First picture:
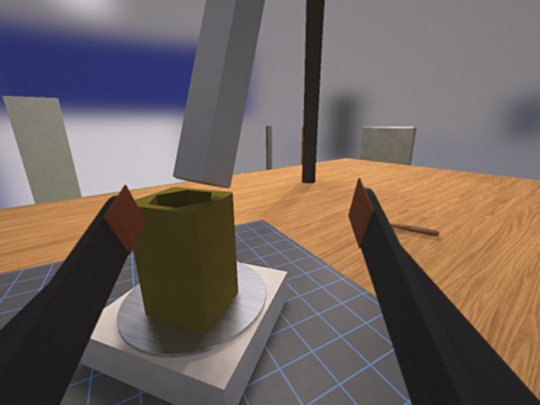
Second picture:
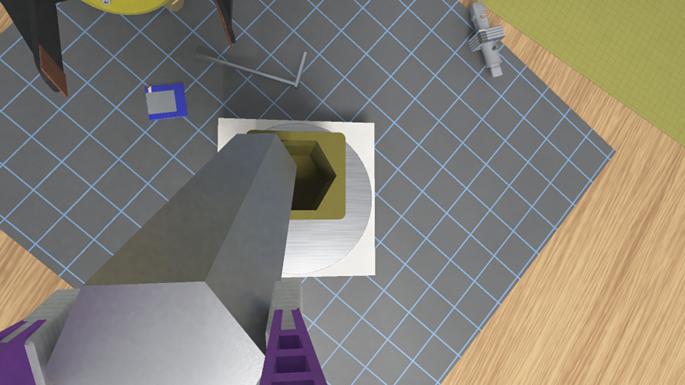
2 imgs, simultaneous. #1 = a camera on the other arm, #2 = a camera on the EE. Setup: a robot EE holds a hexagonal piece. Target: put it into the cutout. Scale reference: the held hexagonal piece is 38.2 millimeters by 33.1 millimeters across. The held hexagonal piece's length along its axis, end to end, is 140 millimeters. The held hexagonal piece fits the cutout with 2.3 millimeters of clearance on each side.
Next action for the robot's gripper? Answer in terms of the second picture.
Tilt the hexagonal piece's top 4° to the right and 21° toward the top of the picture, pivoting on its tip. Roll it 2° clockwise, as seen from its top. Move the hexagonal piece 19.2 mm to the right and 2.9 mm toward the bottom of the picture. Then guide it straight in.
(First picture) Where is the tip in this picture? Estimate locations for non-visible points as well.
(202, 183)
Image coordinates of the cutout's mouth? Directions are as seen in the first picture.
(182, 197)
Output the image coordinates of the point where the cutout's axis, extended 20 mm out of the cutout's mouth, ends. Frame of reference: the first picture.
(178, 167)
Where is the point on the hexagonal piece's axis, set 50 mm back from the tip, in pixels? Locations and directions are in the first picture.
(217, 104)
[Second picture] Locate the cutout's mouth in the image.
(296, 175)
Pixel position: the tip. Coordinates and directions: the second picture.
(258, 166)
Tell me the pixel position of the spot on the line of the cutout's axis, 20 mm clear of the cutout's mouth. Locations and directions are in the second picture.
(297, 171)
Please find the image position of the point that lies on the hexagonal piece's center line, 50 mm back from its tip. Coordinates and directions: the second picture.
(242, 198)
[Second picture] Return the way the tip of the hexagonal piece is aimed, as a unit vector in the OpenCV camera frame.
[-0.07, -0.31, 0.95]
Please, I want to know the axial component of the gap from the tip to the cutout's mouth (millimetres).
12.0 mm
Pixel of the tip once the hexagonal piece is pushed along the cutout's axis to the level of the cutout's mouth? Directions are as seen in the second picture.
(259, 169)
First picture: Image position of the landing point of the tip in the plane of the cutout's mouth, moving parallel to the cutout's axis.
(204, 201)
